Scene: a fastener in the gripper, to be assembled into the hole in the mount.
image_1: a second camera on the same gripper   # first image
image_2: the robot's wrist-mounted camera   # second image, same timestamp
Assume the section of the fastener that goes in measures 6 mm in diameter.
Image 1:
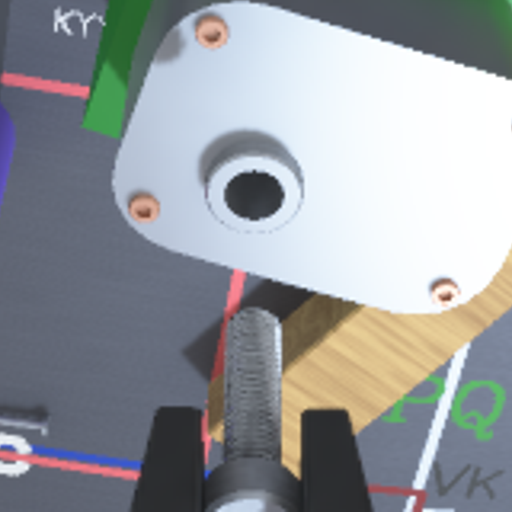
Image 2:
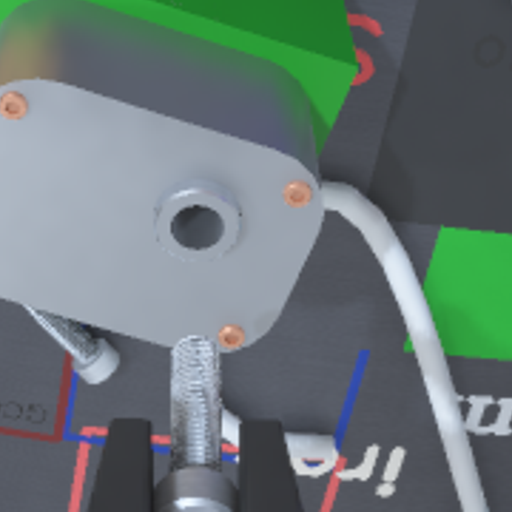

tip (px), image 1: (253, 328)
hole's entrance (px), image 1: (254, 195)
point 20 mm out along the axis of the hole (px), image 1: (253, 291)
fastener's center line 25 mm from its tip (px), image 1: (251, 486)
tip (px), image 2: (196, 352)
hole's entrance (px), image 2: (197, 227)
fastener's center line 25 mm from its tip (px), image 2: (195, 493)
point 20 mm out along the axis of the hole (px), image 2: (196, 313)
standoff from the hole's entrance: 27.5 mm
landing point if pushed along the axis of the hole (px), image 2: (197, 231)
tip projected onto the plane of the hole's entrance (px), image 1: (254, 191)

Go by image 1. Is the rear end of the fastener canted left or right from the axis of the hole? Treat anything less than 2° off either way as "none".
none

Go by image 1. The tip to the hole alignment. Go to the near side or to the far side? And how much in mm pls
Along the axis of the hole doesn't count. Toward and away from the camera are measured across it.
far side, 0.6 mm

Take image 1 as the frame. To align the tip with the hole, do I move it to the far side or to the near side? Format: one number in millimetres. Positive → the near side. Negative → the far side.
-0.6

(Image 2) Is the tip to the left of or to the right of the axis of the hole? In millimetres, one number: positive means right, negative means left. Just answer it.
0.0
